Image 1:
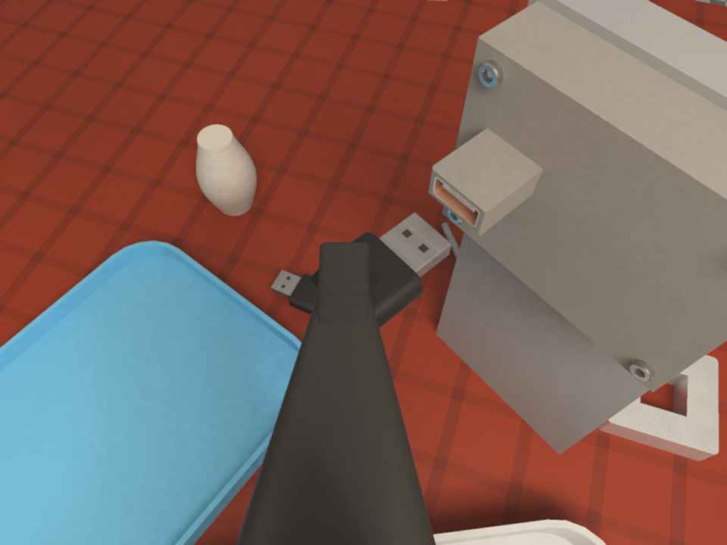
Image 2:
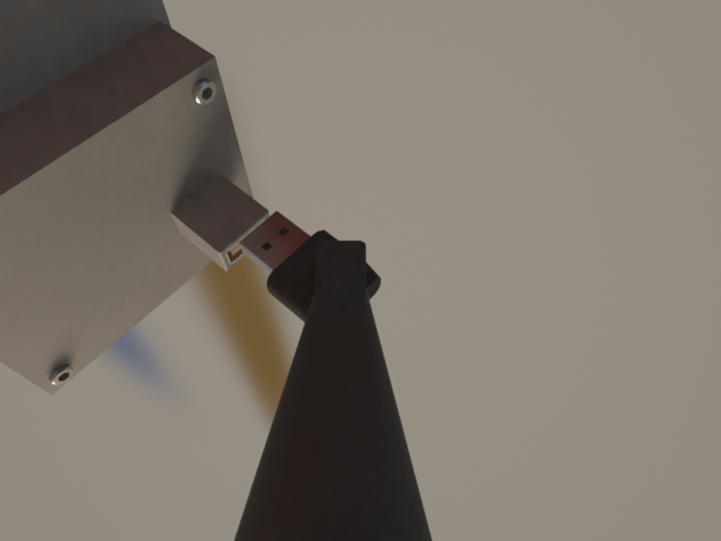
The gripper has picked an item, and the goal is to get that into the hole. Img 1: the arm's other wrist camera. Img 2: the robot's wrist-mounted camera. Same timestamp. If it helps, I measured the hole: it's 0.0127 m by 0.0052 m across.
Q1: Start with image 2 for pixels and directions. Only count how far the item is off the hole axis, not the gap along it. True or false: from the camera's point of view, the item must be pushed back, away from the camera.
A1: True

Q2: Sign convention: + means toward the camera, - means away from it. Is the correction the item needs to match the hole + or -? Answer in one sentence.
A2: The correction is -.

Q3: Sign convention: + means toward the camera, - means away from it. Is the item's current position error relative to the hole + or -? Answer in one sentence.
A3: The error is +.

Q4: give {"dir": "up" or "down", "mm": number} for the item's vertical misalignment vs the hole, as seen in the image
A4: {"dir": "up", "mm": 3.7}
